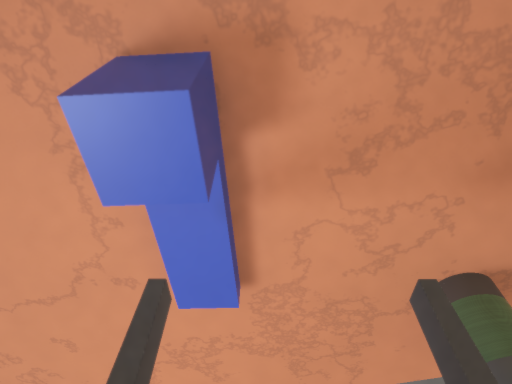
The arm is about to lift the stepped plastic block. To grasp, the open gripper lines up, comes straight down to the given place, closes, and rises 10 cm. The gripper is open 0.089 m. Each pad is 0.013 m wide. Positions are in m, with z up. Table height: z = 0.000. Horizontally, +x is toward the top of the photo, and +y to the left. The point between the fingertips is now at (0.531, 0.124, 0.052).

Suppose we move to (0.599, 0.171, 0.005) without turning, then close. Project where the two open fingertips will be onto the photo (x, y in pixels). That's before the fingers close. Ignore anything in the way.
(42, 63) and (286, 60)

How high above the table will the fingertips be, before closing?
0.005 m

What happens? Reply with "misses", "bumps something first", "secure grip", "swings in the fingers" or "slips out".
secure grip
